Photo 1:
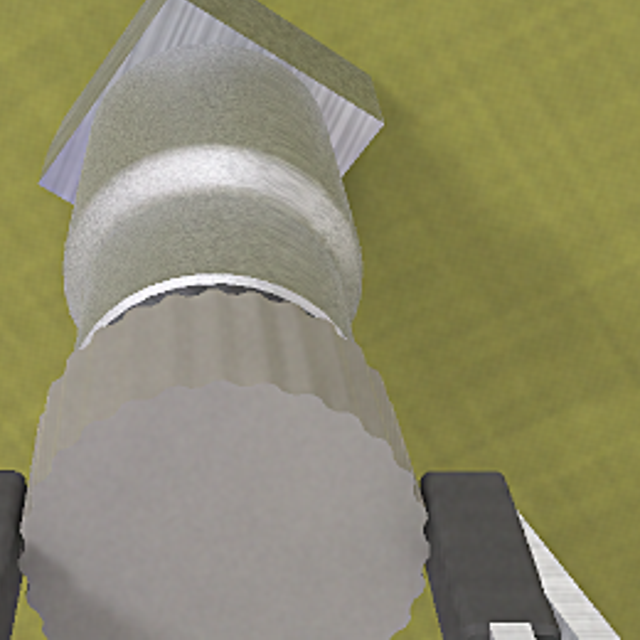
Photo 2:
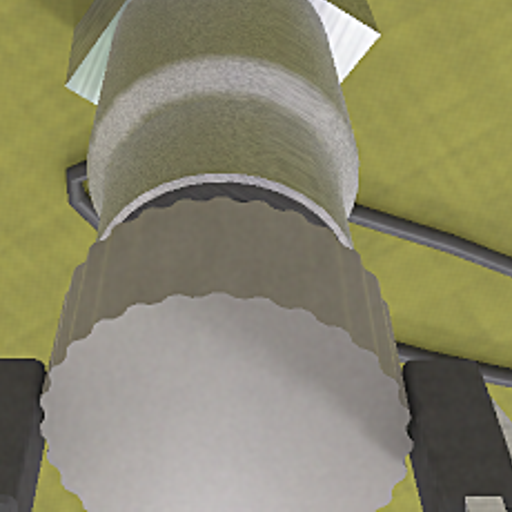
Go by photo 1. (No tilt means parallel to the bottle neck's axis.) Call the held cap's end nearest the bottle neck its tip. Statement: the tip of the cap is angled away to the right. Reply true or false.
false
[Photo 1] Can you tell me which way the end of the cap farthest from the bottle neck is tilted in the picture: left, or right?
Right
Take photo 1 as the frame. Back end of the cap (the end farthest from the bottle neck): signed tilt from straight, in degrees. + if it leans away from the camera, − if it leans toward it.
-2°
